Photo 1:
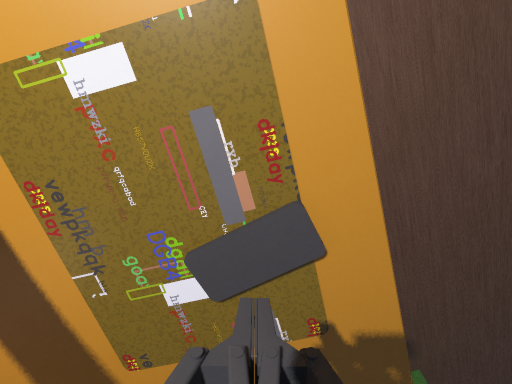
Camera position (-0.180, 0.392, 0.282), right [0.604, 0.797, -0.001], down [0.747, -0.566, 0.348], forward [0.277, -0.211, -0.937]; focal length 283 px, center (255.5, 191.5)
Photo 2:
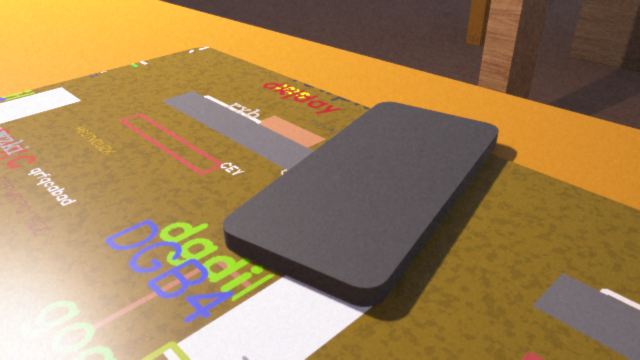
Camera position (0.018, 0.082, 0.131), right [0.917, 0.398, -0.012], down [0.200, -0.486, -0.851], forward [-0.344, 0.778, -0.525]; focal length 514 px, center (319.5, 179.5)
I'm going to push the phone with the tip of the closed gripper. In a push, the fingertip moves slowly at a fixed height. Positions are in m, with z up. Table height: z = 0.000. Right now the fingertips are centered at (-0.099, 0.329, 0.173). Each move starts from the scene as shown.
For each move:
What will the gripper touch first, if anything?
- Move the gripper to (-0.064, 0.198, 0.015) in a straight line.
Nothing
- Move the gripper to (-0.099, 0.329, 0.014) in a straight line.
Nothing
